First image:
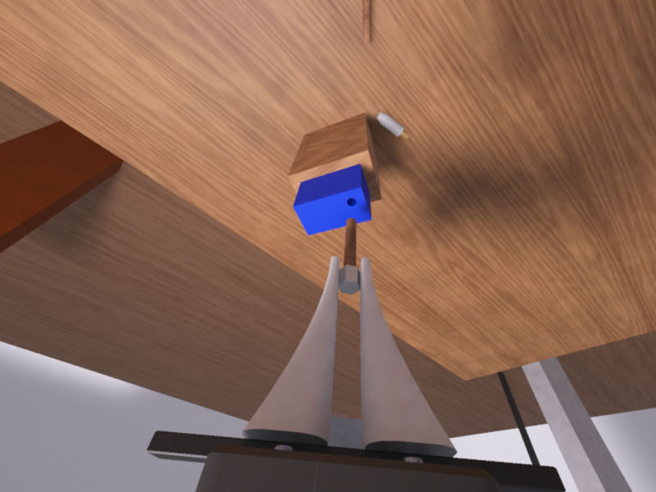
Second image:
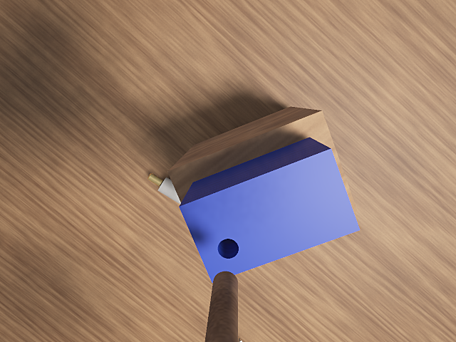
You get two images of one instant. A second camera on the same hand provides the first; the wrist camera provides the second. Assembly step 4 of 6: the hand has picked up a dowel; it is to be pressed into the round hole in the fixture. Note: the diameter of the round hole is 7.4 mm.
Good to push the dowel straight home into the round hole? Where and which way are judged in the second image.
Yes. It's lined up and straight, so guide it straight in.

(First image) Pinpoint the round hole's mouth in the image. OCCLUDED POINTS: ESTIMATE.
(351, 202)

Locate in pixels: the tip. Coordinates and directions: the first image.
(351, 222)

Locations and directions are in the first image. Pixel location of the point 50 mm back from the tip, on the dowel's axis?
(349, 276)

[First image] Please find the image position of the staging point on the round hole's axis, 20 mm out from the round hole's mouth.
(351, 217)

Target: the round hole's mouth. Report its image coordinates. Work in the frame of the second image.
(228, 248)

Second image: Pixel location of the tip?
(225, 282)

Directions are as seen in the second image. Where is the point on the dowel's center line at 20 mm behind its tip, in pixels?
(222, 323)

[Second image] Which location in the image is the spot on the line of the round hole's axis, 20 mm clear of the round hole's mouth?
(226, 274)

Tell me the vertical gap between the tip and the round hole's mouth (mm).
25.4 mm

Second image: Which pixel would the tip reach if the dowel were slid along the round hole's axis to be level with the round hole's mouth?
(228, 248)

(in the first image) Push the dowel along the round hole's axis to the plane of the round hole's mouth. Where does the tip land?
(351, 202)
